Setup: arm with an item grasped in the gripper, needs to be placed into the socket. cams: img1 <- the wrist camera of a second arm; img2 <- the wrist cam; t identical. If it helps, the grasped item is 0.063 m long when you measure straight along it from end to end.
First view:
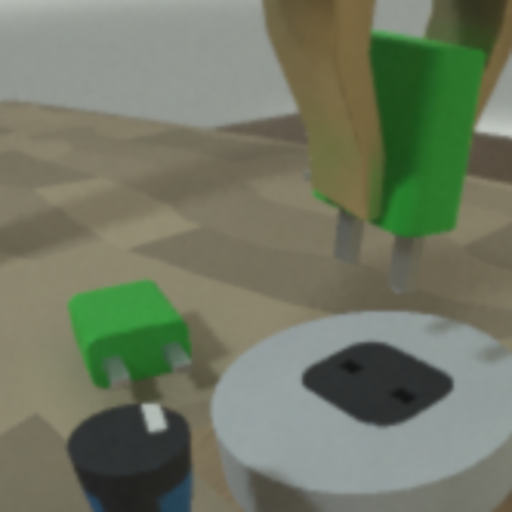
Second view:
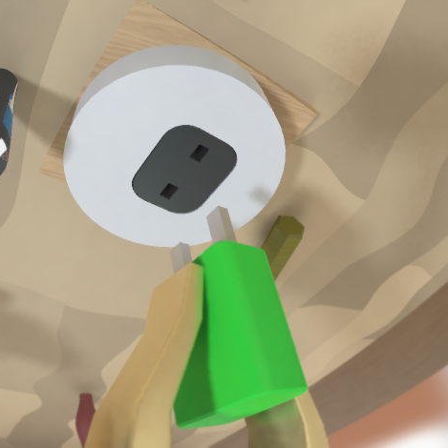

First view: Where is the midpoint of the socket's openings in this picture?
(376, 380)
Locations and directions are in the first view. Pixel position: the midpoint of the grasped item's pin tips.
(372, 275)
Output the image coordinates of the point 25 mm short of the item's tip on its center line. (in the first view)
(385, 184)
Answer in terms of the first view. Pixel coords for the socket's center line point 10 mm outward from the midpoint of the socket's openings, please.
(373, 350)
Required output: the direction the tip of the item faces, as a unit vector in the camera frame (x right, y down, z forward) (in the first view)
[-0.14, 0.92, 0.36]
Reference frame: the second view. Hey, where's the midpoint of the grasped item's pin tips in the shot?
(196, 230)
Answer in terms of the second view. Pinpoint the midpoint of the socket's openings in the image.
(183, 173)
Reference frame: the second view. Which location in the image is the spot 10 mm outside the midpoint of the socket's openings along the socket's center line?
(185, 188)
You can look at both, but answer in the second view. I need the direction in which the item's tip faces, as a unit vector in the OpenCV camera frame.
[-0.21, -0.75, 0.63]
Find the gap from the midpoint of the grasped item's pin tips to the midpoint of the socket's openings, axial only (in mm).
31.8
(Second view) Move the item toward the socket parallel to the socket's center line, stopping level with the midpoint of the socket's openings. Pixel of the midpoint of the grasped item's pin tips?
(189, 173)
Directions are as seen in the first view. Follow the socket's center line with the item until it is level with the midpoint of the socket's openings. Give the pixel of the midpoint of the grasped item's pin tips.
(379, 375)
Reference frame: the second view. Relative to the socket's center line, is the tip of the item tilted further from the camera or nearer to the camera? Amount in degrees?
10° nearer
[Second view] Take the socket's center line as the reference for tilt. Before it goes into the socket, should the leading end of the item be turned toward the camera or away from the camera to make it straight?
away
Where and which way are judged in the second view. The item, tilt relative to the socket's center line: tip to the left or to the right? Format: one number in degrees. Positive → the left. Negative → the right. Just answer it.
5
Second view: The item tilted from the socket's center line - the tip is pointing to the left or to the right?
left
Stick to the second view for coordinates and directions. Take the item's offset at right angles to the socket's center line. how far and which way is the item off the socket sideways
2.3 mm right
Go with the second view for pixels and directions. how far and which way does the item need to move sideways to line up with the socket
2.3 mm left
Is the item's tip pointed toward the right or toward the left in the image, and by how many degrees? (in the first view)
Toward the left, 11°
